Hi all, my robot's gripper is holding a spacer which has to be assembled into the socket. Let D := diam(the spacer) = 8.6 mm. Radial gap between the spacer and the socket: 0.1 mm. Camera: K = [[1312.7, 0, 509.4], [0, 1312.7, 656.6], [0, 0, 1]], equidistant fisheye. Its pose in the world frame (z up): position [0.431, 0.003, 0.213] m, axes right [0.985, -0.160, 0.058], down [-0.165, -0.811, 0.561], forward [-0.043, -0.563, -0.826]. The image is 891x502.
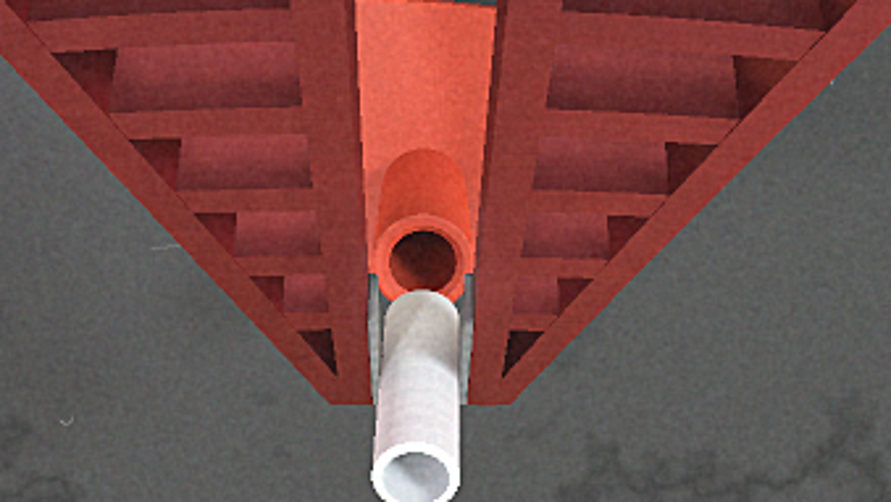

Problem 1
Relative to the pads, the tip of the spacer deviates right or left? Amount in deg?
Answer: 1 degree right

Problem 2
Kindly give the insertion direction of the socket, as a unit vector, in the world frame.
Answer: [0.00, 0.00, -1.00]

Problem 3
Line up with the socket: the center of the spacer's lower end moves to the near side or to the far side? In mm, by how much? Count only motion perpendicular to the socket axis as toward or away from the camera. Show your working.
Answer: Tip at x=422, y=321, socket at x=422, y=264
Gap along the axis ≈ 20.3 mm
Pushed straight in, it lands at x=422, y=270
Its miss has a component of 5.9 px to the far side
Scale that way ≈ 7.25 px/mm
Offset = 5.9 / 7.25 = 0.8 mm
Answer: 0.8 mm to the near side

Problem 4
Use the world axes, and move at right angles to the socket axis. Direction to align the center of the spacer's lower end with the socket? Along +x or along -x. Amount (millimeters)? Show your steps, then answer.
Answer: Move right ≈ 0.0 mm, along [0.98, -0.19, 0.00]
Move to the far side ≈ -0.8 mm, along [-0.19, -0.98, 0.00]
x: 0.0 × 0.98 + -0.8 × -0.19 = 0.2 mm
Answer: 0.2 mm +x

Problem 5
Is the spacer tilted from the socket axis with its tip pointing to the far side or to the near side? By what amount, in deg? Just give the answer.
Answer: 12 degrees to the near side

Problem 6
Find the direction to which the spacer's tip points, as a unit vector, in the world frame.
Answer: [0.06, 0.20, -0.98]

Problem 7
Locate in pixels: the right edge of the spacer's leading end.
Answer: x=459, y=322

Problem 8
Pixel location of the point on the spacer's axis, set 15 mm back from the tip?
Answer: x=419, y=394

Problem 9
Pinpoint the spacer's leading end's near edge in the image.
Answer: x=422, y=290

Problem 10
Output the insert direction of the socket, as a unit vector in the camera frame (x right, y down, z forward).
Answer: [-0.06, -0.56, 0.83]

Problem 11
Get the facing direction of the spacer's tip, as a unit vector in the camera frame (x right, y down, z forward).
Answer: [-0.03, -0.72, 0.69]

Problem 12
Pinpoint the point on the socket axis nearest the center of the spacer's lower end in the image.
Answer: x=422, y=315

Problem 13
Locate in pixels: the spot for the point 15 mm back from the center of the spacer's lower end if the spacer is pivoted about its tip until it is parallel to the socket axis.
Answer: x=421, y=369
